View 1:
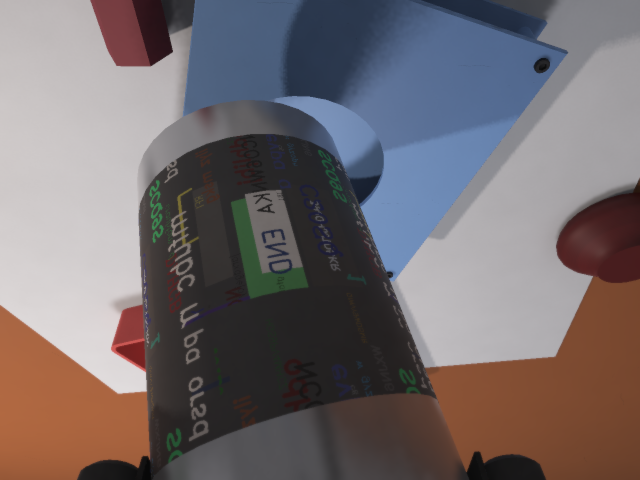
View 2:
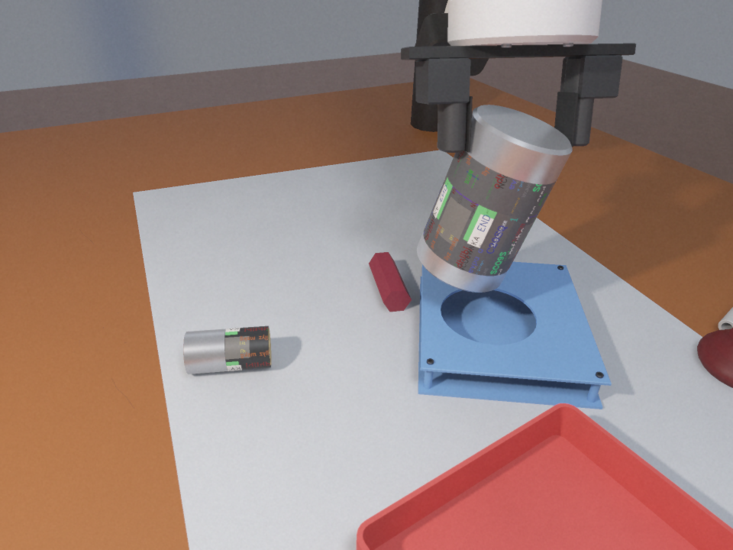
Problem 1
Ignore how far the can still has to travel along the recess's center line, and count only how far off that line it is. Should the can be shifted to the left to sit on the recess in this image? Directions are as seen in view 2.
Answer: No
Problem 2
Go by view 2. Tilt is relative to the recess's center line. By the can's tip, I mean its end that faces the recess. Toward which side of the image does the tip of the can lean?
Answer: Left
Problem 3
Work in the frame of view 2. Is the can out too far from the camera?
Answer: Yes
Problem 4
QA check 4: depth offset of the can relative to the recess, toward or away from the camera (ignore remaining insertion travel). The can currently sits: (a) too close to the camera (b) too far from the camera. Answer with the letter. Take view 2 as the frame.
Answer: b
